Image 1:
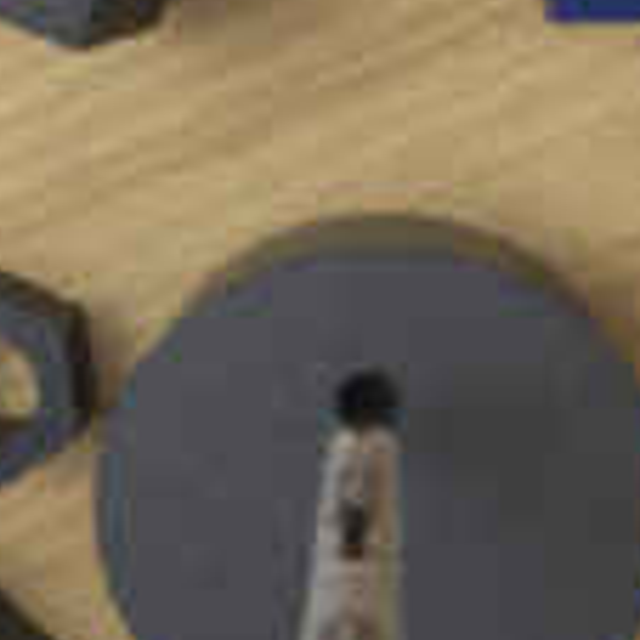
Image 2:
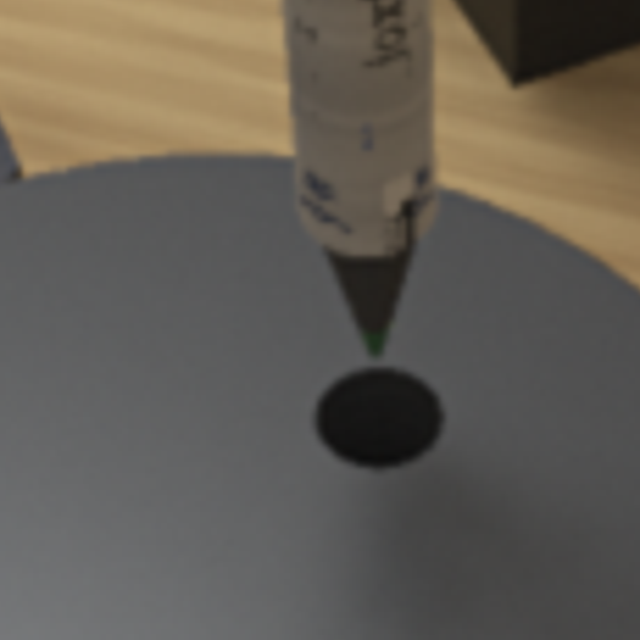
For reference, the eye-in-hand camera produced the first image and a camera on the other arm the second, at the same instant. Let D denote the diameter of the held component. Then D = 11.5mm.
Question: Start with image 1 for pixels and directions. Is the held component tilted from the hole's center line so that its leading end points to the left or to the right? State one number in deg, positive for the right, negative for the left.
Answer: 0
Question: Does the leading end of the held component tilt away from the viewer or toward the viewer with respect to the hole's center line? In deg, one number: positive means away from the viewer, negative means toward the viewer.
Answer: 0
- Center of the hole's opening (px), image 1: (367, 402)
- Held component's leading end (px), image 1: (366, 418)
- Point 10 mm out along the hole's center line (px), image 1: (365, 419)
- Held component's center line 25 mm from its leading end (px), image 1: (362, 467)
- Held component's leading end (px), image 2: (375, 354)
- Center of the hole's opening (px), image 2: (379, 417)
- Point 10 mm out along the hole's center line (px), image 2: (375, 347)
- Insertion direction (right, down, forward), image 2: [-0.05, 0.55, 0.83]
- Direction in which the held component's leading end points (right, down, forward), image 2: [-0.05, 0.54, 0.84]
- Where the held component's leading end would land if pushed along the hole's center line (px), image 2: (378, 417)
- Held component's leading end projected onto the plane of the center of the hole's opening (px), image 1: (367, 402)
